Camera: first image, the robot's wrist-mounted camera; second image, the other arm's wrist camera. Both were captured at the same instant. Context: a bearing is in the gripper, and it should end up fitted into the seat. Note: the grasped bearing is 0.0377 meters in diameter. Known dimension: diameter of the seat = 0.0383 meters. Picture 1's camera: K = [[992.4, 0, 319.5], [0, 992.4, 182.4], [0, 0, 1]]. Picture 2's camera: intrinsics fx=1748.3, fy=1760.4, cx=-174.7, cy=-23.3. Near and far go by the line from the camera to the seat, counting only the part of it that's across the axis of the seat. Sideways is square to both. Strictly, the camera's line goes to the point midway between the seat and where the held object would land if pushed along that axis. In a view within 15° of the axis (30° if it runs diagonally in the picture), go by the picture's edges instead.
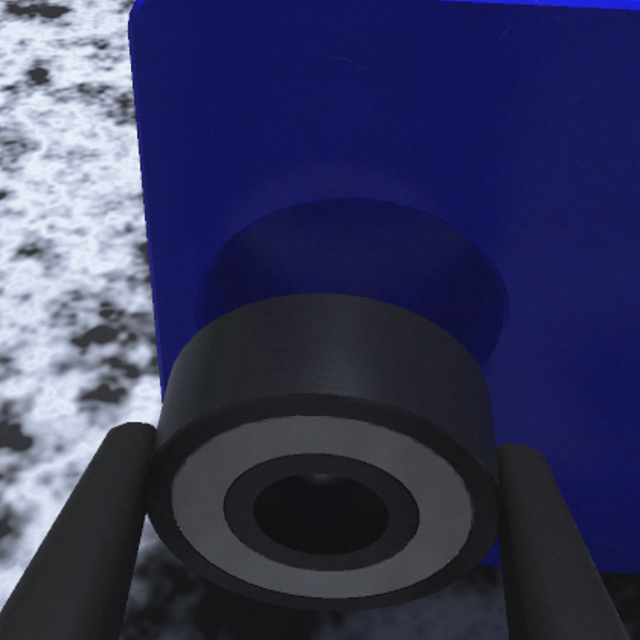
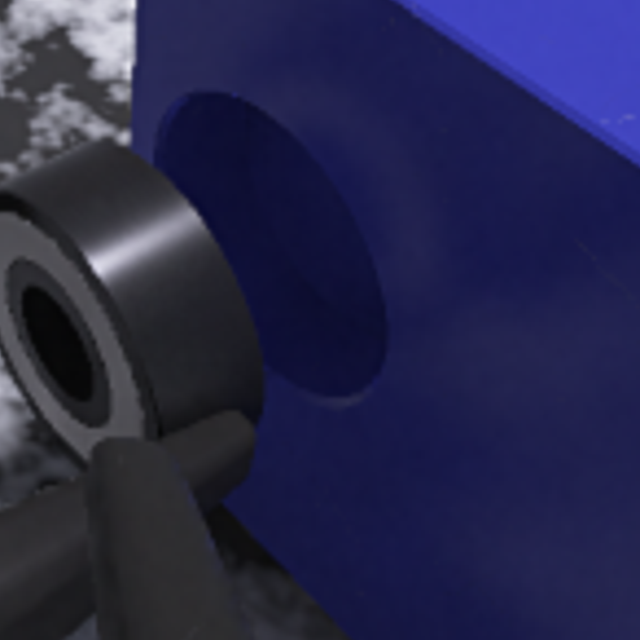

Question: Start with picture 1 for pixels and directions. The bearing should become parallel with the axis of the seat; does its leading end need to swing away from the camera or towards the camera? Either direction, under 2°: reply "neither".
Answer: neither

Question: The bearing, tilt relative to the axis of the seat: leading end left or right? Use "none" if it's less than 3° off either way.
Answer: none
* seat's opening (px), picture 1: (351, 323)
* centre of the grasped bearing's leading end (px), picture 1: (328, 411)
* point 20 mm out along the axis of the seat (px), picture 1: (348, 450)
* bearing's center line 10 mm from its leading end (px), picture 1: (323, 484)
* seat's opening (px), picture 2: (262, 248)
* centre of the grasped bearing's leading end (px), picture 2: (156, 291)
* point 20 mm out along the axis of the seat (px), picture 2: (125, 320)
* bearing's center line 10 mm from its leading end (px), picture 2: (85, 328)
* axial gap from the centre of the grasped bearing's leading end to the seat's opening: 13.7 mm
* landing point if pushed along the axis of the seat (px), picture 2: (247, 243)
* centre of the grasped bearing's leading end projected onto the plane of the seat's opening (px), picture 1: (332, 328)

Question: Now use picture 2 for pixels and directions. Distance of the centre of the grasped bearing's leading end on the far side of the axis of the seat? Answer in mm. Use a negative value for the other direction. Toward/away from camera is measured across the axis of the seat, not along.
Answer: 2.3

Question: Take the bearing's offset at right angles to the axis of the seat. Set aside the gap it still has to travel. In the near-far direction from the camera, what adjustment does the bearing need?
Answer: Move it nearer the camera.
